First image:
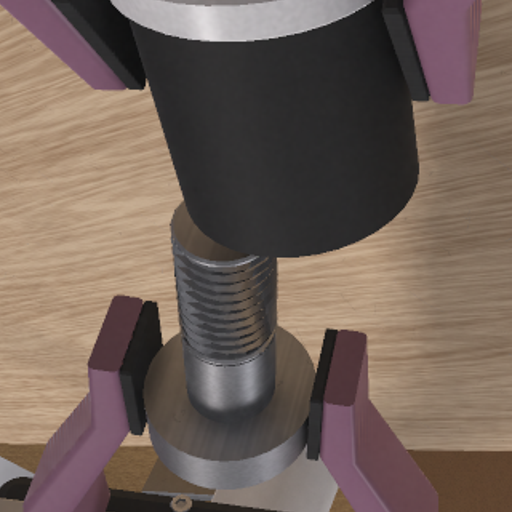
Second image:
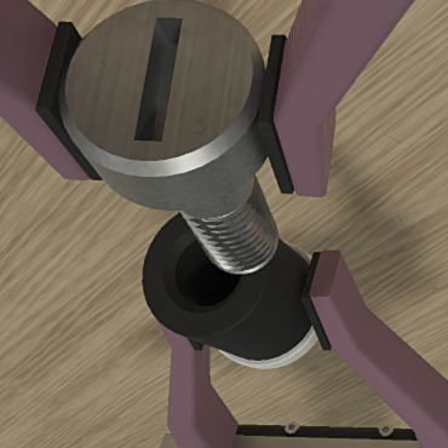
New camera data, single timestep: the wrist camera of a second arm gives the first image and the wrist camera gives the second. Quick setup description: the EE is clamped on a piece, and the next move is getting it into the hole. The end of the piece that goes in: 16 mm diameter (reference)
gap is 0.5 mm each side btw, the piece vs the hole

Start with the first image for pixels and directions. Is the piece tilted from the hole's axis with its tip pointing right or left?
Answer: Right
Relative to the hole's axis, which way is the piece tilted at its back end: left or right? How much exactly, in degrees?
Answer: Left, 8°
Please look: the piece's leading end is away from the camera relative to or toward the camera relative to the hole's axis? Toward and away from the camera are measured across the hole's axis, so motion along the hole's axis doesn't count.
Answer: Away
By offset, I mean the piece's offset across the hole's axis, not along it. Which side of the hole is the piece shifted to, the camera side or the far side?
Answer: The far side, 8.2 mm.
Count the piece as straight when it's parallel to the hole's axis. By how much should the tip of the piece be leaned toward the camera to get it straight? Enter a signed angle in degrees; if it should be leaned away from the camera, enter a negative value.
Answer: -11°
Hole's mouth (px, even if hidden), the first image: (303, 178)
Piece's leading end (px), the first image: (224, 222)
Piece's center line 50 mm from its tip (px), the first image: (232, 393)
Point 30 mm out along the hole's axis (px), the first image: (333, 322)
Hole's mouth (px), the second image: (204, 268)
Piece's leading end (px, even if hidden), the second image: (242, 241)
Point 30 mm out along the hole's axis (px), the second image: (133, 228)
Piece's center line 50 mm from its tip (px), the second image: (177, 114)
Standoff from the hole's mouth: 11.7 mm
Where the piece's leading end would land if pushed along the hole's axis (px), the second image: (264, 256)
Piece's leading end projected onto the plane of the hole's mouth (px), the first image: (207, 162)
